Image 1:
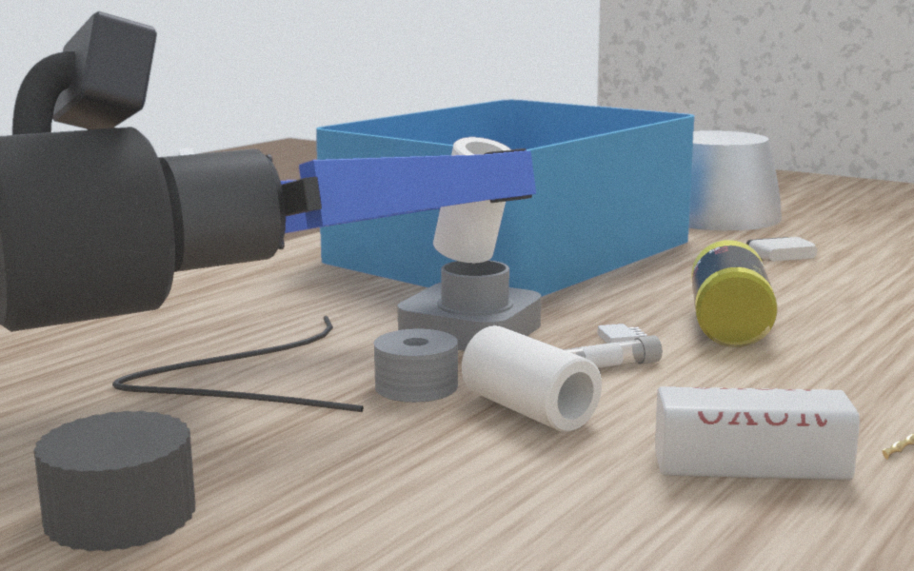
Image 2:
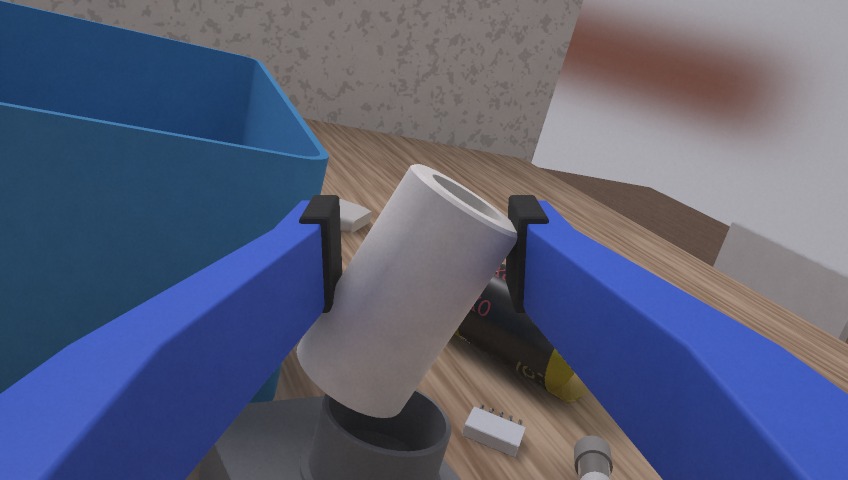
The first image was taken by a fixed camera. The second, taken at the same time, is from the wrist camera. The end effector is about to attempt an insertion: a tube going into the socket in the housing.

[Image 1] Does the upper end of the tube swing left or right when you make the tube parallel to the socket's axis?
left
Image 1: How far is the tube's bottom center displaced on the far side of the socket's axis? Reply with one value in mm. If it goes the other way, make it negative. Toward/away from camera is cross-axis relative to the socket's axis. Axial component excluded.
9.4
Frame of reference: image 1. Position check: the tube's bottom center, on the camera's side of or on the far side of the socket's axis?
far side
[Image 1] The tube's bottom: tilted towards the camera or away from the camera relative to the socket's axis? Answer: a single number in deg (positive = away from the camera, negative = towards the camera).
13
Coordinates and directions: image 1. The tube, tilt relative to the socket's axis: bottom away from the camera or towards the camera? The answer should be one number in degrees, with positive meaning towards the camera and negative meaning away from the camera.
-13
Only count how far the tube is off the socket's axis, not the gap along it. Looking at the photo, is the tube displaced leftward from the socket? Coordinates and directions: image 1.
Yes
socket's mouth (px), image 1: [475, 267]
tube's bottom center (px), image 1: [463, 247]
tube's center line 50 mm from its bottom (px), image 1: [484, 151]
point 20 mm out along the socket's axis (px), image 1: [475, 225]
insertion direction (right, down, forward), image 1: [0.01, 0.96, 0.27]
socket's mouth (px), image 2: [388, 412]
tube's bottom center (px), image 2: [350, 375]
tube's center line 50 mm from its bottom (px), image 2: [466, 199]
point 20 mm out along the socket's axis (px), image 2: [409, 339]
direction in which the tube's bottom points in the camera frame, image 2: [-0.53, 0.82, 0.21]
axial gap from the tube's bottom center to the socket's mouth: 7.3 mm
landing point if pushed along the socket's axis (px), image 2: [343, 401]
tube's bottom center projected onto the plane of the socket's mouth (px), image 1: [463, 262]
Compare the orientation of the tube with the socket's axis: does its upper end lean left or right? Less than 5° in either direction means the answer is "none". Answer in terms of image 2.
right
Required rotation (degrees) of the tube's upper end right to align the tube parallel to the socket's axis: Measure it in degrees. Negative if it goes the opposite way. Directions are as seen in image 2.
-17
